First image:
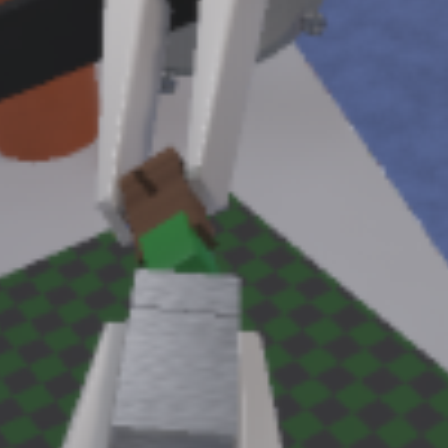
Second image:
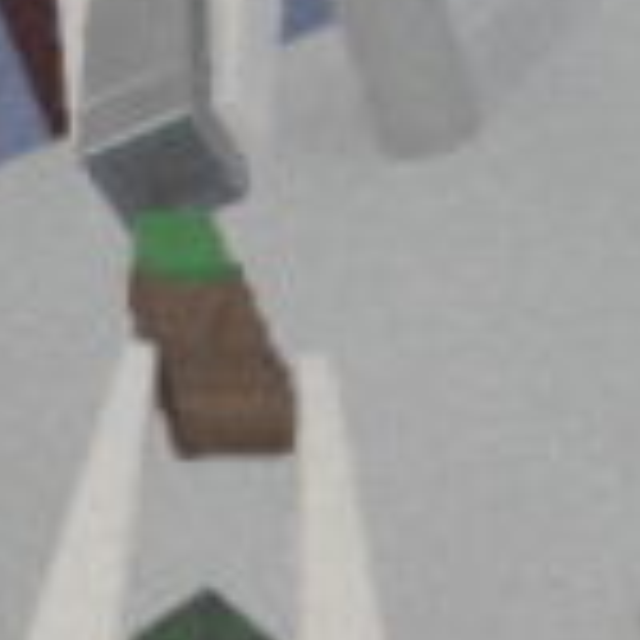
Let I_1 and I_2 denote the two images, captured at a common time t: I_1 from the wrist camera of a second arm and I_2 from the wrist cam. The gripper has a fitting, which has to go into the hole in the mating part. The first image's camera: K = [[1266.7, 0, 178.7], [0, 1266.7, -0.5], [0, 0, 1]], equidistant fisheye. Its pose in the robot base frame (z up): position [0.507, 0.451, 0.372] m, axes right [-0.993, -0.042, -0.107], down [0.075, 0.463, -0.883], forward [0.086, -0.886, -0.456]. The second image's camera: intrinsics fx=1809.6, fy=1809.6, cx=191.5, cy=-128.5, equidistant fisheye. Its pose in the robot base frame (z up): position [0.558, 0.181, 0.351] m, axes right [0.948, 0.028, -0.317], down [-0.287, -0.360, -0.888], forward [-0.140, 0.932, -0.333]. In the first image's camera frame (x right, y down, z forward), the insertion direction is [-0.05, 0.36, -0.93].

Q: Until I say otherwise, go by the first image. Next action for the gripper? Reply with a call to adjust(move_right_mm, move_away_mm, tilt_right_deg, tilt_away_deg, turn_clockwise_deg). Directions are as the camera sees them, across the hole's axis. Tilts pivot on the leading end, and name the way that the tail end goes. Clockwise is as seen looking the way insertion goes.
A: adjust(0.1, -1.2, 13, 0, -35)

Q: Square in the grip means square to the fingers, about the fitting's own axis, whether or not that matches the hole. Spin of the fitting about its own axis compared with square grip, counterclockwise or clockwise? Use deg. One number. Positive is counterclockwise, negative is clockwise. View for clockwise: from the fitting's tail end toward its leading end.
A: -5

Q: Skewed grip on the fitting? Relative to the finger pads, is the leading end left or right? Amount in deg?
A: Right, 15°
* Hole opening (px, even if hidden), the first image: (185,313)
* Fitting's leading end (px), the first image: (187,283)
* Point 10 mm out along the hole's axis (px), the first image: (189,270)
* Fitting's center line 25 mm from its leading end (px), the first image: (158,187)
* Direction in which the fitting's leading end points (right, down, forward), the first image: [0.17, 0.37, -0.91]
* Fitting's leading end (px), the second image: (169,242)
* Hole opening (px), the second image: (162,179)
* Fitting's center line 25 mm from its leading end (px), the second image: (226,400)
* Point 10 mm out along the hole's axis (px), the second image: (162,243)
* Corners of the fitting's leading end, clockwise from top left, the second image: (135,209), (210,209), (201,273), (128,274)
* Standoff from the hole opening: 8.5 mm
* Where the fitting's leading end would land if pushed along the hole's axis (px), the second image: (169,187)
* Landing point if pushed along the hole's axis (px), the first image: (184,321)

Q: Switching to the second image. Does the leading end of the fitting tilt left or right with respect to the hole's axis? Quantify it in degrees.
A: Left, 11°

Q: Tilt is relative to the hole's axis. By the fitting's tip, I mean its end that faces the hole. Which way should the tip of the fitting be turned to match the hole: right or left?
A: Right

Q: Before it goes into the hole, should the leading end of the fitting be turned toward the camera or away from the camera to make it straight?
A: toward

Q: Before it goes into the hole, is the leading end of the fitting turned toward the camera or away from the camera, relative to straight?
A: away
